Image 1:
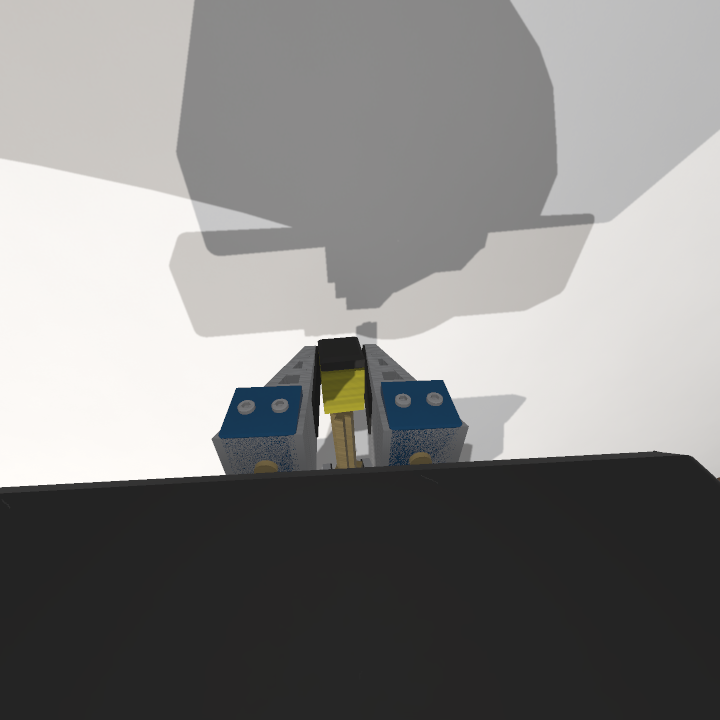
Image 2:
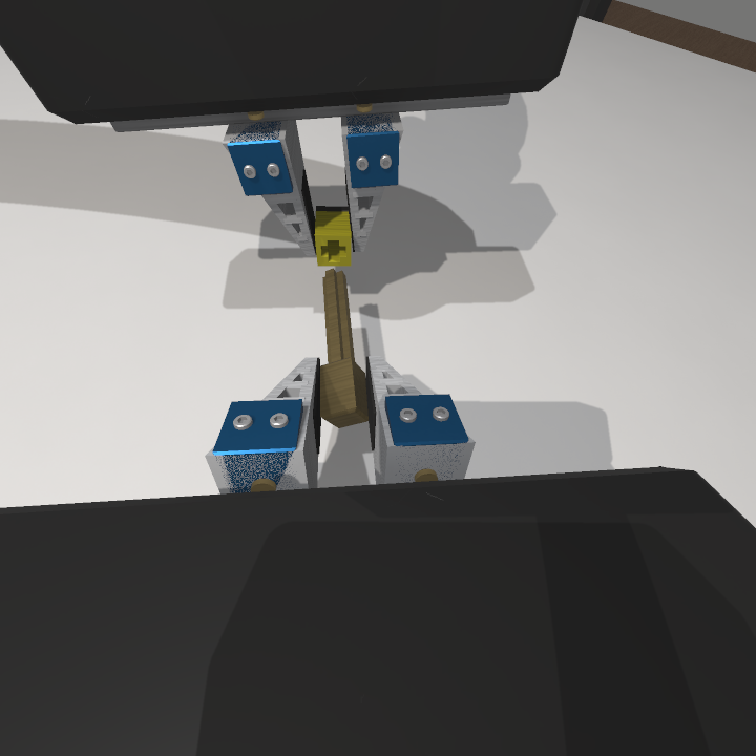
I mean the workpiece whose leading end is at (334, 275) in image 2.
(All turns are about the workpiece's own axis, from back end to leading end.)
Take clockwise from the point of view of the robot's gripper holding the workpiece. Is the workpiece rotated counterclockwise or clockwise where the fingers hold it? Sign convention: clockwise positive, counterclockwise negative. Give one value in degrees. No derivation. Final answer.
-24
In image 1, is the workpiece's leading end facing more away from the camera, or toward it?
Toward
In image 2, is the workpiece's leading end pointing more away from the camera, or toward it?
Away
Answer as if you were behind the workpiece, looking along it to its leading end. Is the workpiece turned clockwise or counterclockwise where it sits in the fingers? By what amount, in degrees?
Counterclockwise, 24 degrees
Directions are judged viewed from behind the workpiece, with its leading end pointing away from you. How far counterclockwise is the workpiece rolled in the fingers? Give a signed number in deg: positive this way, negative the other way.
24
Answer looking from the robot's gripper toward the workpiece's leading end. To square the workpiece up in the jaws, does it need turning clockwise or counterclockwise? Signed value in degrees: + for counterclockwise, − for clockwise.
-24
